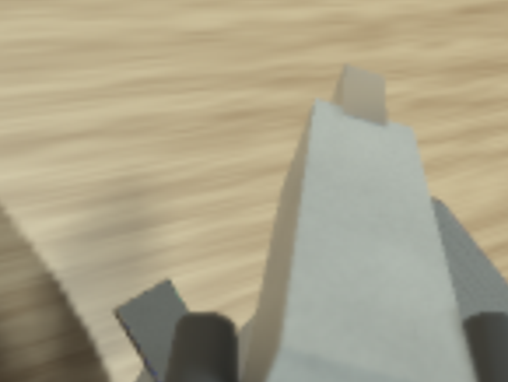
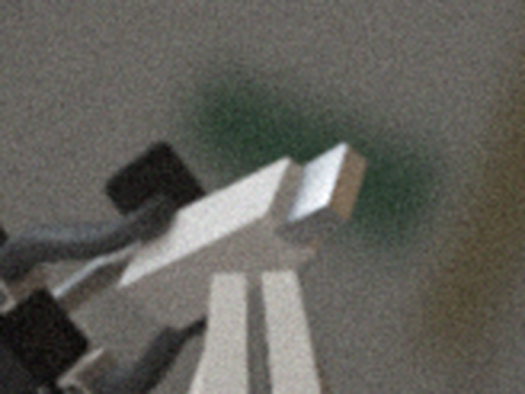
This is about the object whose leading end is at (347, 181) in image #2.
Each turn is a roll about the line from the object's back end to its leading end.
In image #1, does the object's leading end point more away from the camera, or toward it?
Away
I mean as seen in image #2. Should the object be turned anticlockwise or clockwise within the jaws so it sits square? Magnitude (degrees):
Clockwise, 19°
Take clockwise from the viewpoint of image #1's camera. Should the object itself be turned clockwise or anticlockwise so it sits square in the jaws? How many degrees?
Anticlockwise, 19°
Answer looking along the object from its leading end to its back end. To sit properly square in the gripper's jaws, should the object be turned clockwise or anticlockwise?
Clockwise
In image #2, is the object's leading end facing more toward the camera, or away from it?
Toward
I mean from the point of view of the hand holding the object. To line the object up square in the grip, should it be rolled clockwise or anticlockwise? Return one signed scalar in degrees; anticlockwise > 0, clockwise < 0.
19
